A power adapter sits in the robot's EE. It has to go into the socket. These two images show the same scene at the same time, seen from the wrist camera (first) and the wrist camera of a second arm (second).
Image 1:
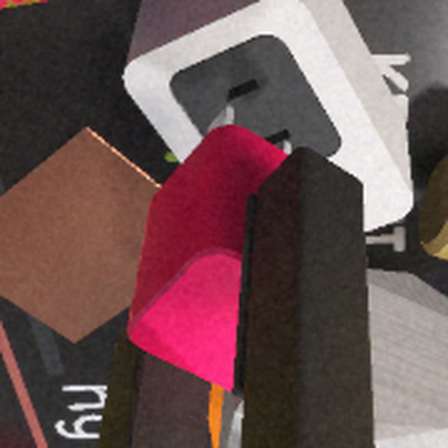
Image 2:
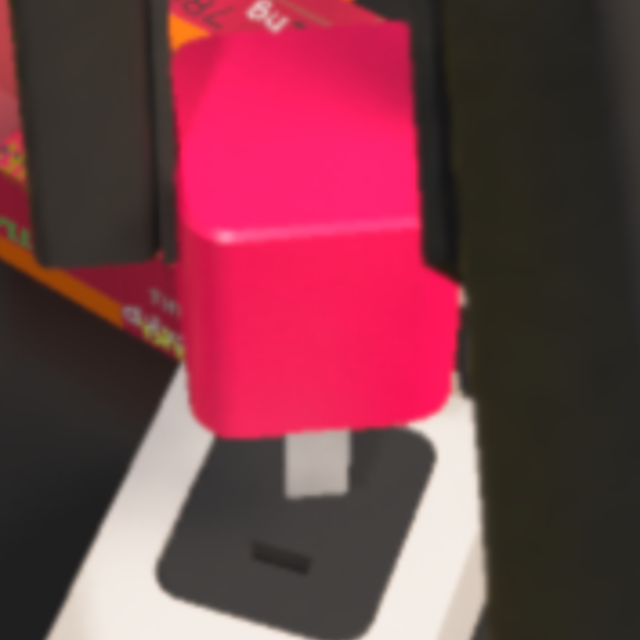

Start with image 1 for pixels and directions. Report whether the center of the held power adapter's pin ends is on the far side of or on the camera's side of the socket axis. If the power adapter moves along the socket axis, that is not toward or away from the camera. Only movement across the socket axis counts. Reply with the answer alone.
Camera's side
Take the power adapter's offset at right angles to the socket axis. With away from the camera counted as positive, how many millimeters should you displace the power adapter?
2.2 mm
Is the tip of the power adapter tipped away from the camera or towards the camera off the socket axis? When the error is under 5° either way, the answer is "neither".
neither
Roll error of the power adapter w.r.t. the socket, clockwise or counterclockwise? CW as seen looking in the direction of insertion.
Counterclockwise
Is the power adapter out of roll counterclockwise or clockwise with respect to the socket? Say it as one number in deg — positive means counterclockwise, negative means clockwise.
26
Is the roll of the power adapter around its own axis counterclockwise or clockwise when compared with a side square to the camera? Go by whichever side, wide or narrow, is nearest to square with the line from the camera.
Clockwise
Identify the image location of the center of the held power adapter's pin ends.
[249, 134]
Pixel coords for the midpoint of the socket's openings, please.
[257, 115]
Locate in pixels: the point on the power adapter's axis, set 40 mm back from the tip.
[237, 290]
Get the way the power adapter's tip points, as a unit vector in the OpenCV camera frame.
[0.00, -0.72, 0.70]
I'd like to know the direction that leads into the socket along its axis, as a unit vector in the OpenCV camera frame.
[0.00, -0.71, 0.70]
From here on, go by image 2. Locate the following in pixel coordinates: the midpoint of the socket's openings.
[298, 511]
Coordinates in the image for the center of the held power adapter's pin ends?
[309, 442]
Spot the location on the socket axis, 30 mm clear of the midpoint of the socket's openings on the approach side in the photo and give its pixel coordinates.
[301, 334]
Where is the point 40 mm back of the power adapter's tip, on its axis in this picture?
[312, 186]
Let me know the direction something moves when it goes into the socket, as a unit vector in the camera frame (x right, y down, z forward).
[-0.01, 0.63, 0.77]
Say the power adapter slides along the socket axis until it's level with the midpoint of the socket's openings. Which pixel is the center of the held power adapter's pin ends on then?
[308, 494]
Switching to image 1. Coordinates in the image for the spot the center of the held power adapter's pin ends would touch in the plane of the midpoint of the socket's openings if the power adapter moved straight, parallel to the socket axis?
[252, 105]
